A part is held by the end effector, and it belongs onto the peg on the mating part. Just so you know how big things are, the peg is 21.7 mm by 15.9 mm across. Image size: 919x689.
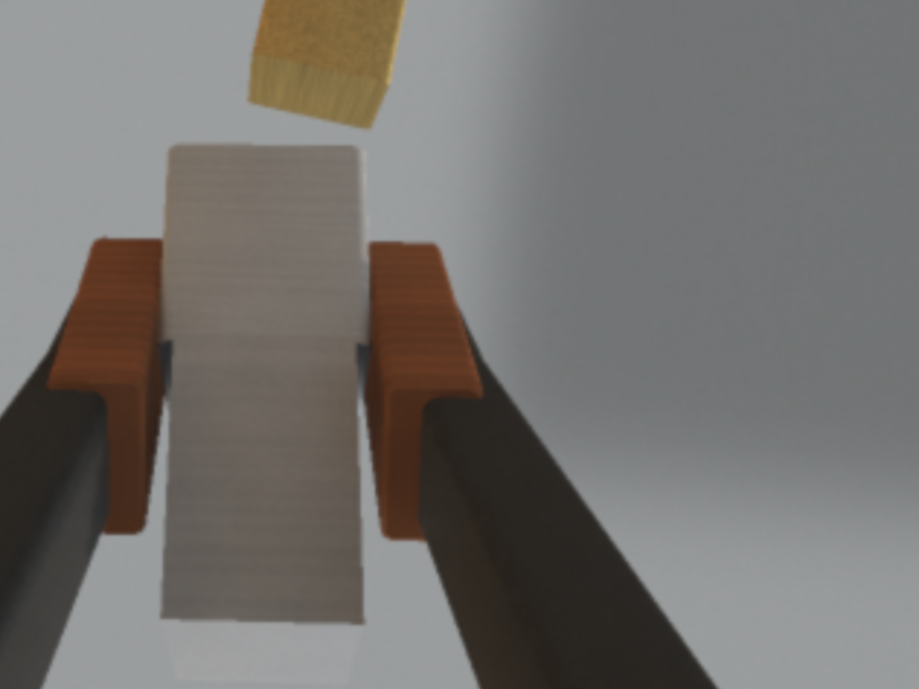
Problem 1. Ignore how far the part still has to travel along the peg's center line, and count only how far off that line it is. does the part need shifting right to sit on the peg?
yes

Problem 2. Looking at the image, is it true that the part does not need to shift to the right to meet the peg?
No

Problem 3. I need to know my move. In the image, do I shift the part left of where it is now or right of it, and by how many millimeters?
Right of it, 2.9 mm

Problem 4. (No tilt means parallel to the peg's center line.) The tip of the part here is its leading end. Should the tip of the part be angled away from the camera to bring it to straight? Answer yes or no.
no

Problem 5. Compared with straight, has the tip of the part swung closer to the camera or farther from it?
farther

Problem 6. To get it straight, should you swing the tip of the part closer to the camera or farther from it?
closer

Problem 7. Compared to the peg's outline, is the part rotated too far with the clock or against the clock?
against

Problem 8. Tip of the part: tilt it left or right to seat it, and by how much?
Right by 11°

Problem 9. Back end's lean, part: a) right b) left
a
